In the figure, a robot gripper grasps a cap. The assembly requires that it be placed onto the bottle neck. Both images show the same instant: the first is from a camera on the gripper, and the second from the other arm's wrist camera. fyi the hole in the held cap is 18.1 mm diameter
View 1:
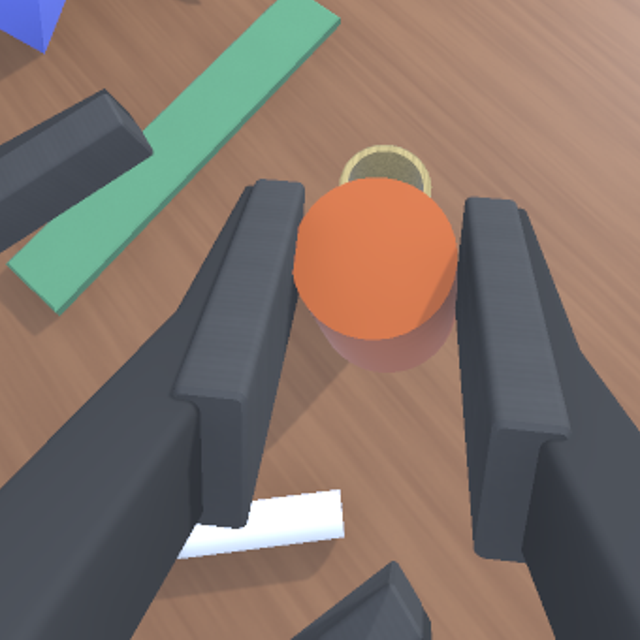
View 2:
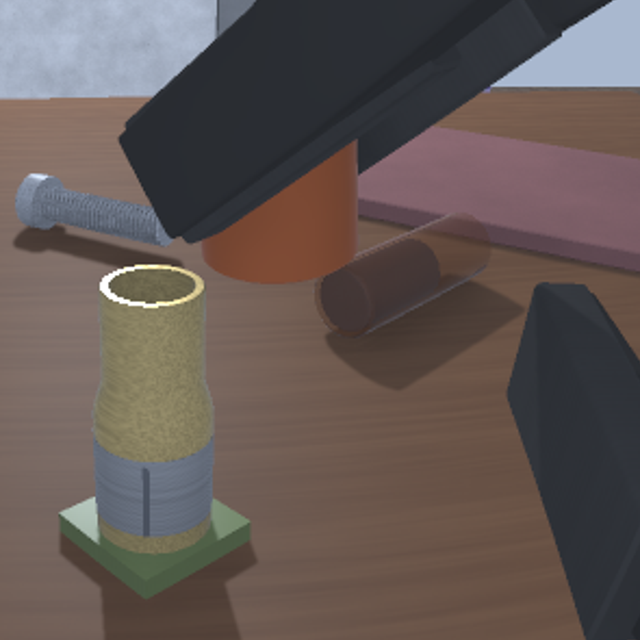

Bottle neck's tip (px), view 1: (385, 185)
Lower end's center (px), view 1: (386, 299)
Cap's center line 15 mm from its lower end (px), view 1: (378, 270)
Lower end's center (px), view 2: (279, 248)
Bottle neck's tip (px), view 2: (152, 284)
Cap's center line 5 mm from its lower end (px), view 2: (278, 215)
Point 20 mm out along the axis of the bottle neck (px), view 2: (151, 165)
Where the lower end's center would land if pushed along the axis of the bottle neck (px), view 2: (276, 326)
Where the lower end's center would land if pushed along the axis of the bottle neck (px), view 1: (384, 317)
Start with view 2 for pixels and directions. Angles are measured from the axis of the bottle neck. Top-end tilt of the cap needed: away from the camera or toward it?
The top end needs tilting 4° away from the camera.
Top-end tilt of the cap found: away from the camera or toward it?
The top end is tilted 4° toward the camera.
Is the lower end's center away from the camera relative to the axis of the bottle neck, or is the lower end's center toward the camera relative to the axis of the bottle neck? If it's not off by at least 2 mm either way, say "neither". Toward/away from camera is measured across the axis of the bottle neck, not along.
Toward
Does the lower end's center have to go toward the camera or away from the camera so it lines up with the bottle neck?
Away
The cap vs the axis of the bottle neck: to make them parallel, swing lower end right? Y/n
No
